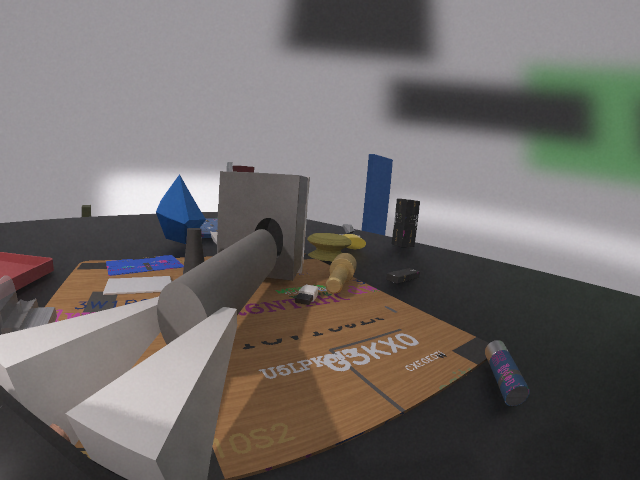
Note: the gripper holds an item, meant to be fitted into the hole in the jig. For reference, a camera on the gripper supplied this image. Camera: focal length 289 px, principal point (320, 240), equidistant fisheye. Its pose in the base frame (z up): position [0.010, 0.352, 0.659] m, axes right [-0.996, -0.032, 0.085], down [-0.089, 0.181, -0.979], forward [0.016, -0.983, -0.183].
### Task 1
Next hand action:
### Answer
Move the item 2.8 mm right and 8.2 mm up in the image. Then guide it straight in.
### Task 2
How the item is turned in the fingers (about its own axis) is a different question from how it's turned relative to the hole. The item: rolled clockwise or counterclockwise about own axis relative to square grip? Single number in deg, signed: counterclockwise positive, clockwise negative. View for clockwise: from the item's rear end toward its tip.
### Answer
2
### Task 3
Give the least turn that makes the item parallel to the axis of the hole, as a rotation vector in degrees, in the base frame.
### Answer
[1, 0, -1]
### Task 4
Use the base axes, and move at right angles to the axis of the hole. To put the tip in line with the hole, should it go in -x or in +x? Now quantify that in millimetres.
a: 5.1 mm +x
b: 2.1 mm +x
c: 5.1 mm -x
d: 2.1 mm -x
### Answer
d
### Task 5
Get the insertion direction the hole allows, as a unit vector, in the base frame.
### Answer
[-0.05, -1.00, 0.00]
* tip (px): (261, 252)
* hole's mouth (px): (267, 241)
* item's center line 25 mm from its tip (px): (253, 260)
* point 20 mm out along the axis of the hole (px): (261, 245)
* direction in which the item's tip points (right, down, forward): [0.07, -0.19, 0.98]
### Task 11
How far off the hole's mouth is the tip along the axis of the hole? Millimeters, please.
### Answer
Hard to tell from this far: probably 0 to 26 mm. A closer look would help.
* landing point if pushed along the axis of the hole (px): (265, 249)
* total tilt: 1°
